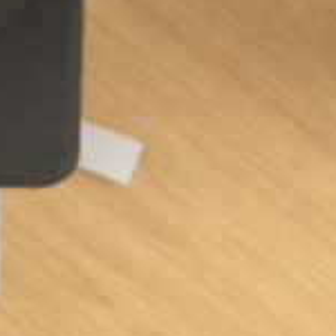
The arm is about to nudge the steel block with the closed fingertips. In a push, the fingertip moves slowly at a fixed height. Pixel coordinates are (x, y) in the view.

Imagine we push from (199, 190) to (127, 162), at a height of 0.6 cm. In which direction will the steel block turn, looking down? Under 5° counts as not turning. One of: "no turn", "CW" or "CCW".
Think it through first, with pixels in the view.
In the view, it goes mostly left.
The center of mass is at (98, 150).
The push's line passes through the center of mass.
Pushing left, through the center of mass, slides it with almost no turn.
Answer: no turn
